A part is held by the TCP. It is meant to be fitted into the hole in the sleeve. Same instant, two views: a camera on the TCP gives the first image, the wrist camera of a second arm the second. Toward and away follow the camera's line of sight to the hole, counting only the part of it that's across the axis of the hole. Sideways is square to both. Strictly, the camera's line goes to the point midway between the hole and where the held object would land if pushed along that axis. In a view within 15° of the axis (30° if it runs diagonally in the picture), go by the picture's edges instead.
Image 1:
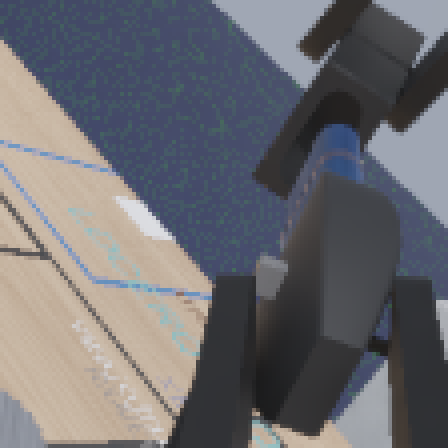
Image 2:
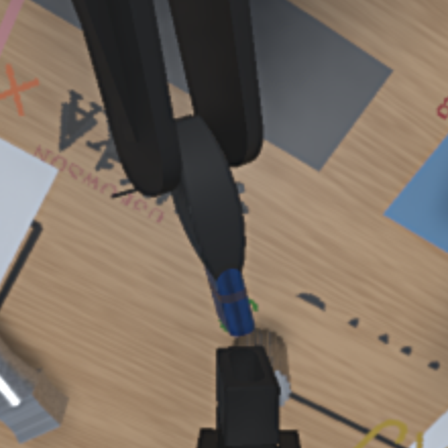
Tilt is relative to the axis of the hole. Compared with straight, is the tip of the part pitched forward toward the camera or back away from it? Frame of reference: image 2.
The tip is pitched back away from the camera.

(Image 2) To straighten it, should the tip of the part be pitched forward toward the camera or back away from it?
The tip should be pitched forward toward the camera.

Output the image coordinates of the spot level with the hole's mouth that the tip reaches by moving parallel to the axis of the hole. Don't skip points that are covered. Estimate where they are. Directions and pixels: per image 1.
x=337, y=144

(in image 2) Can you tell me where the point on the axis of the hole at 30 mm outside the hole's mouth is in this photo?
x=246, y=180

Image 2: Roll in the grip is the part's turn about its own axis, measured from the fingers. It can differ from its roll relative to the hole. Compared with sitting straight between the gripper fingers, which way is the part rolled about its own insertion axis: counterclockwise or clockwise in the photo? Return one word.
clockwise

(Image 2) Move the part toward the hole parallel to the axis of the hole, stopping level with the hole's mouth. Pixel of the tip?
x=236, y=367

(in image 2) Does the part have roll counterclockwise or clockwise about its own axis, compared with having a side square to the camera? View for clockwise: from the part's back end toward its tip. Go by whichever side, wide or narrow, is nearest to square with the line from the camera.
Counterclockwise

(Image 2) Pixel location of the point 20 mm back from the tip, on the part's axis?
x=204, y=201

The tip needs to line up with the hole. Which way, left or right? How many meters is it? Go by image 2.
0.002 m right

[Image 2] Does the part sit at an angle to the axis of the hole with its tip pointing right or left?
Right

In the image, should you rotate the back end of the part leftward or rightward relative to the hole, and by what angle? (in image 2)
Rightward, 14°

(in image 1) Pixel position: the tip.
x=322, y=173

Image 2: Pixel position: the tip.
x=236, y=322

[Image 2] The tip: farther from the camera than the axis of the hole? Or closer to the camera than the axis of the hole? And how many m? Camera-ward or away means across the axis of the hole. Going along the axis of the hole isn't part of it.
0.001 m closer

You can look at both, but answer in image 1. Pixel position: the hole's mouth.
x=320, y=142

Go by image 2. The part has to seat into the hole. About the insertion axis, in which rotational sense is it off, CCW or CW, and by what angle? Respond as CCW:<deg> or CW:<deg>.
CCW:7

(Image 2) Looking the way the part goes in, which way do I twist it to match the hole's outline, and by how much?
Clockwise, 7°

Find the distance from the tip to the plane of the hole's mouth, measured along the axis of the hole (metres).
0.008

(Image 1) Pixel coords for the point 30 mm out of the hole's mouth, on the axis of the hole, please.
x=244, y=274

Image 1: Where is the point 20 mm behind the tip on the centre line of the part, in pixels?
x=320, y=292

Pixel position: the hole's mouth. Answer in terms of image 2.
x=246, y=364

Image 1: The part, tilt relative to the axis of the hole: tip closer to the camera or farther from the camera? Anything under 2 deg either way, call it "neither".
neither
